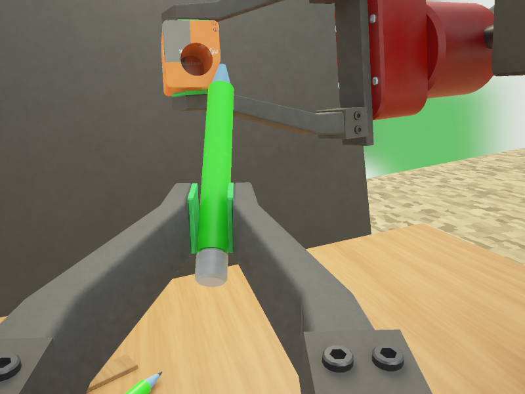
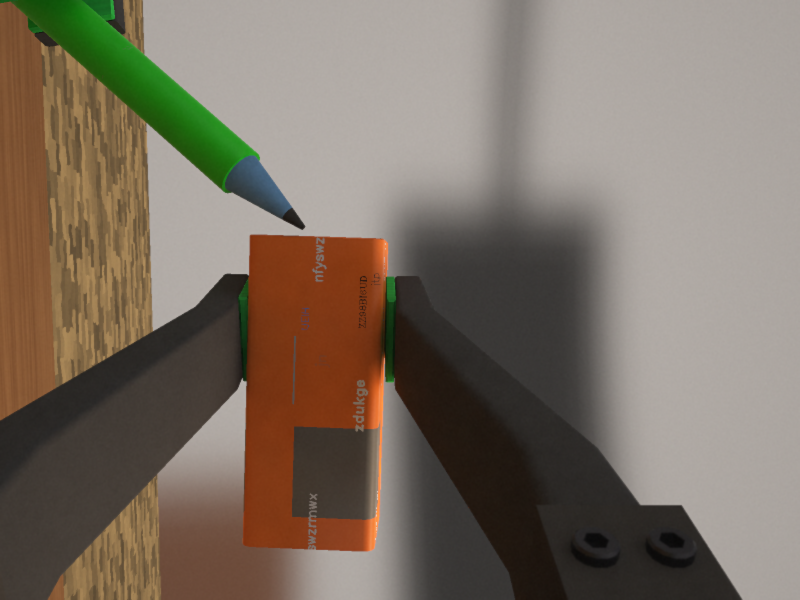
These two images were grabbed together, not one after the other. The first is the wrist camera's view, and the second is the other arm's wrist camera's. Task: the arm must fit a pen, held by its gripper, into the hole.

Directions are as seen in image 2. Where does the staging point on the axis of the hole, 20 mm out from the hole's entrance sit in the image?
[314, 148]
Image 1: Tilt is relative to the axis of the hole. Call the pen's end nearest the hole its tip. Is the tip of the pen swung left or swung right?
It's swung right.
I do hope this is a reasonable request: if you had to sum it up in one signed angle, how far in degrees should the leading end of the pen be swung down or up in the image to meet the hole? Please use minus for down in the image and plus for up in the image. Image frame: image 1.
-51°
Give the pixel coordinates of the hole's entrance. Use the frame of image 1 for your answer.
[196, 59]
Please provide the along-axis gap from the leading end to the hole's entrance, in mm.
1.6
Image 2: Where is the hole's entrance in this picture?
[311, 237]
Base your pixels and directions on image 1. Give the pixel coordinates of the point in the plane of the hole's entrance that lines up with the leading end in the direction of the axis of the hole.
[222, 59]
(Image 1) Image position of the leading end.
[222, 58]
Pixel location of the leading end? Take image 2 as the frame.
[303, 228]
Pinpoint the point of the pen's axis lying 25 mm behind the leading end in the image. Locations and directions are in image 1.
[220, 101]
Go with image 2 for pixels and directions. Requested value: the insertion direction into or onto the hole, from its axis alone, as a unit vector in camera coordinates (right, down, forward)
[-0.03, 1.00, 0.05]
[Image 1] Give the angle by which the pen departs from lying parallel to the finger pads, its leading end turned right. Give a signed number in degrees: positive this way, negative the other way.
+1
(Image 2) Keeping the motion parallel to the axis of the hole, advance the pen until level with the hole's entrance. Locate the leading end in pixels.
[303, 235]
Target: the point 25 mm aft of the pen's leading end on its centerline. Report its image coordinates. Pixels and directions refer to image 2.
[219, 153]
